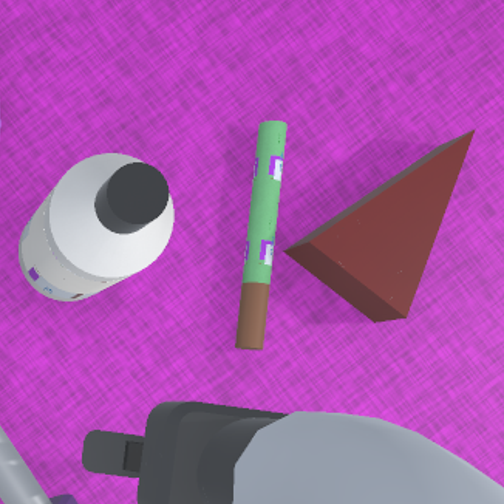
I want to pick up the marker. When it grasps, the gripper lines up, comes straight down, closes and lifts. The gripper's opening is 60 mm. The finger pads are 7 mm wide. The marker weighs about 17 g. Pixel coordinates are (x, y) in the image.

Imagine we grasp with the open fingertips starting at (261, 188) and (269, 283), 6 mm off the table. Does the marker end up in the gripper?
No.
